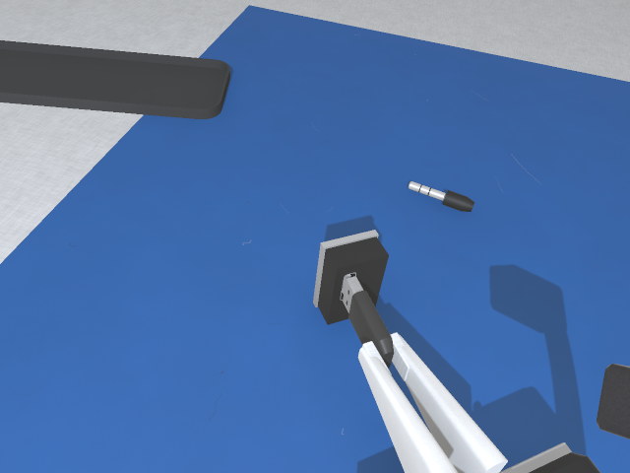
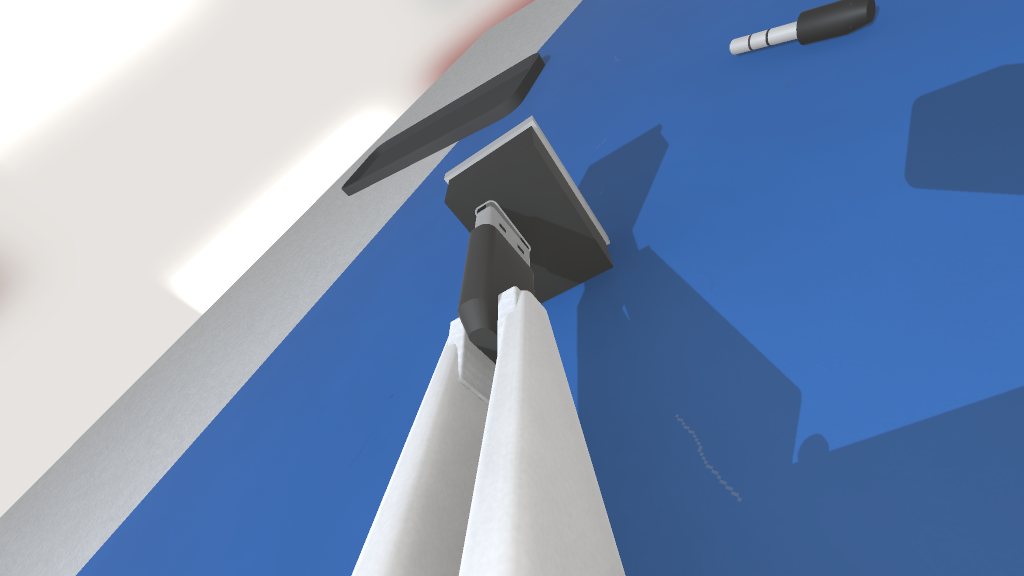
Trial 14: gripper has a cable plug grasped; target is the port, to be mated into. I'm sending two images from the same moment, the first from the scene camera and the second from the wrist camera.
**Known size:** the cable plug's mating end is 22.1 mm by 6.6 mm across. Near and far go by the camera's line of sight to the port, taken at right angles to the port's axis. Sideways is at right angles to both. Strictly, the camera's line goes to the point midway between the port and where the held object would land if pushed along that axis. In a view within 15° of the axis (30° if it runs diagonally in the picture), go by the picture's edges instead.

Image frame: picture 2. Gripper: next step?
It's lined up and straight, so guide it straight in.
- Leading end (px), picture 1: (349, 289)
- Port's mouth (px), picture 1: (348, 286)
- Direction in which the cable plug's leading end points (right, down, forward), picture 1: [-0.35, -0.69, 0.64]
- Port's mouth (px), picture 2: (503, 231)
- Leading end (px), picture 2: (503, 234)
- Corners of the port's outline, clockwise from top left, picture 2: (474, 211), (492, 200), (531, 250), (513, 259)
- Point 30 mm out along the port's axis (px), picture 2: (503, 288)
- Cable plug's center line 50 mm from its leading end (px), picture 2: (497, 350)
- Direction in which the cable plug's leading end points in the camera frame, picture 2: [0.02, -0.65, 0.76]
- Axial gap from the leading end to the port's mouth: 1.8 mm
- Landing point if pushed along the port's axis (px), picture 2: (503, 231)
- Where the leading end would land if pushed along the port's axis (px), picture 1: (348, 286)
